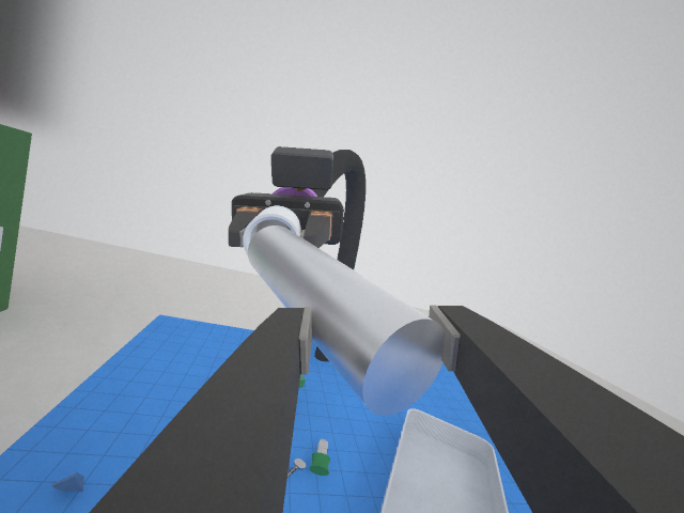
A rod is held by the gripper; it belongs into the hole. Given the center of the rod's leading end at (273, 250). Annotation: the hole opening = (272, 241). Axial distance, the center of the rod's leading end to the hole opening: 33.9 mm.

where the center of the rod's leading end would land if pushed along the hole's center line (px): (278, 237)
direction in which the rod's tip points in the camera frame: [-0.51, -0.30, 0.81]
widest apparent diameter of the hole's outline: 46 px
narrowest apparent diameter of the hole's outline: 43 px
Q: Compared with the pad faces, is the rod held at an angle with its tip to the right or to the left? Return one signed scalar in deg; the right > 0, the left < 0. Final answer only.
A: -28
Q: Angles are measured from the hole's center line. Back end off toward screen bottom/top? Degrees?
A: Toward screen bottom, 4°
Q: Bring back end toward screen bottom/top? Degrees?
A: Toward screen top, 4°
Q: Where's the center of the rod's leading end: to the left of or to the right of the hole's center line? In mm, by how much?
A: 4.2 mm right
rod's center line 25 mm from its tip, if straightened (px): (268, 265)
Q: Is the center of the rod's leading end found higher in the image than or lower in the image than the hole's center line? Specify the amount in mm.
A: 2.9 mm higher
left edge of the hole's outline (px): (249, 242)
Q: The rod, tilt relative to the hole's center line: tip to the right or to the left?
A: left
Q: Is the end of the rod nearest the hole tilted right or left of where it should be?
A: left
